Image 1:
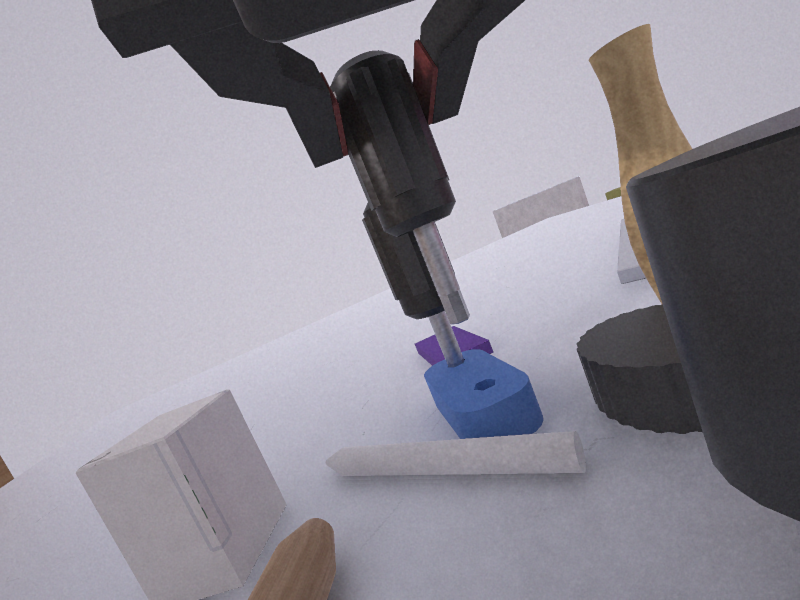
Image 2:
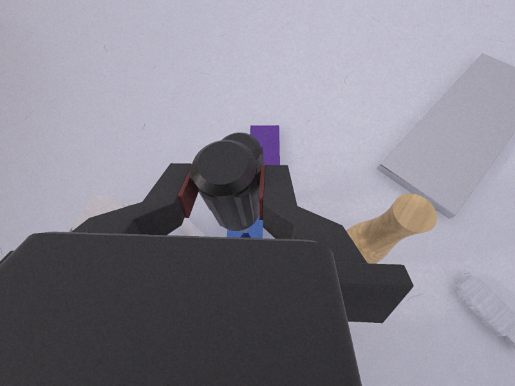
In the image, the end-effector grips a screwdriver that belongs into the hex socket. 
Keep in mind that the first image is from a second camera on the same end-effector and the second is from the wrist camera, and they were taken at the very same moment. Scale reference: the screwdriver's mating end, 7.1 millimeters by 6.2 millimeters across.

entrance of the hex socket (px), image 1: (484, 384)
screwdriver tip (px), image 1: (460, 320)
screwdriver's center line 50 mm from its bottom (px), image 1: (401, 170)
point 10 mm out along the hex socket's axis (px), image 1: (474, 357)
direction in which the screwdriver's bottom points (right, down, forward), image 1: [0.38, 0.92, 0.13]
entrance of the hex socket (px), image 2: (245, 237)
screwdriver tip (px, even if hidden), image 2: (243, 228)
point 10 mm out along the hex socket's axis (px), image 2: (244, 233)
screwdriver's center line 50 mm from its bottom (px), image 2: (233, 197)
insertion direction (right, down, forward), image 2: [0.04, 0.43, 0.90]
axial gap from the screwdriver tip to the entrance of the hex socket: 22.9 mm
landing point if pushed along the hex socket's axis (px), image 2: (246, 237)
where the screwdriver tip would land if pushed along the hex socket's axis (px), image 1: (485, 384)

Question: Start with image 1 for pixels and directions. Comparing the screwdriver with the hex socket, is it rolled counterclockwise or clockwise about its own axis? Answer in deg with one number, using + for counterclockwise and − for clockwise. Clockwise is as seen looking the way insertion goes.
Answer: 0.0
